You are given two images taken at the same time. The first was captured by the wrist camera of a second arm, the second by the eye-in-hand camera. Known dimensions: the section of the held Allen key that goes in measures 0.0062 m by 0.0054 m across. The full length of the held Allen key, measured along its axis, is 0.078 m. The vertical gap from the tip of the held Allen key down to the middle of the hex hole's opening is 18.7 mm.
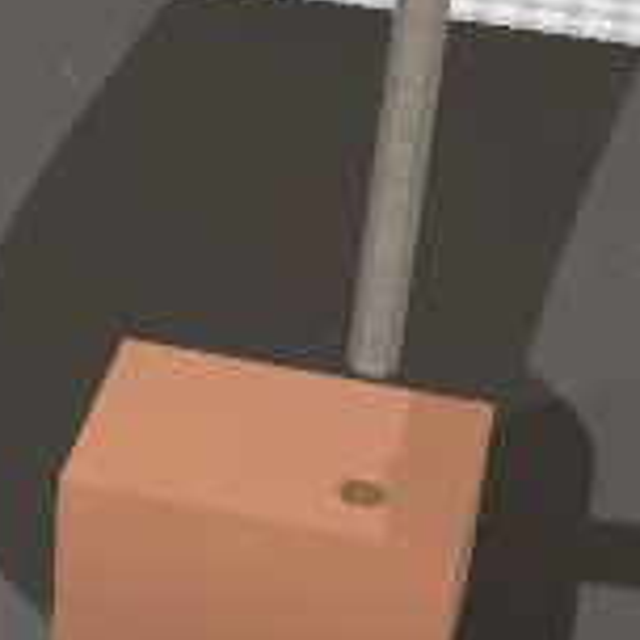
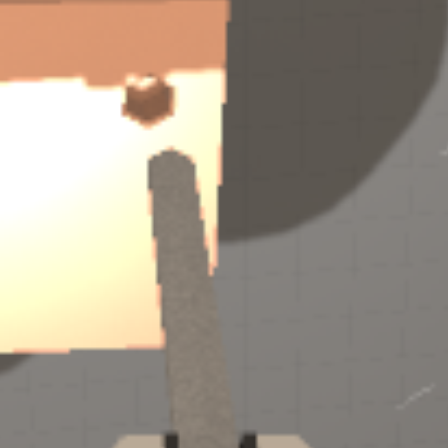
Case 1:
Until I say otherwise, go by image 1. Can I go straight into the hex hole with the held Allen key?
No. Tilt the held Allen key's tail end 5° towards the camera, pivoting on its leading end. Move the held Allen key 0.7 mm right. Then slide it straight in.
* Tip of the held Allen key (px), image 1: (372, 367)
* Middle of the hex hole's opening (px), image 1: (362, 490)
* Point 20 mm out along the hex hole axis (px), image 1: (379, 359)
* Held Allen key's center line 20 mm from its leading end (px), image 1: (392, 221)
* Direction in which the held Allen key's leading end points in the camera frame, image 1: [-0.12, 0.85, 0.52]
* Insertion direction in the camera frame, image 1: [-0.10, 0.80, 0.59]
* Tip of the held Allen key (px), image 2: (170, 168)
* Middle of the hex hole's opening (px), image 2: (149, 101)
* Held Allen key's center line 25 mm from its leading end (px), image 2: (183, 269)
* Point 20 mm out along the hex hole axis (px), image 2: (171, 168)
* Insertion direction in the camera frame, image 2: [-0.09, -0.40, 0.91]
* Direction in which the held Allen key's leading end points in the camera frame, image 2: [0.00, -0.40, 0.92]
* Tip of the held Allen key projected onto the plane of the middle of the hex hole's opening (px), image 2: (149, 106)
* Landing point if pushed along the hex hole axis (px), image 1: (357, 489)
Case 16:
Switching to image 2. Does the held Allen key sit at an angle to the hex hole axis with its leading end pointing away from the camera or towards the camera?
Away
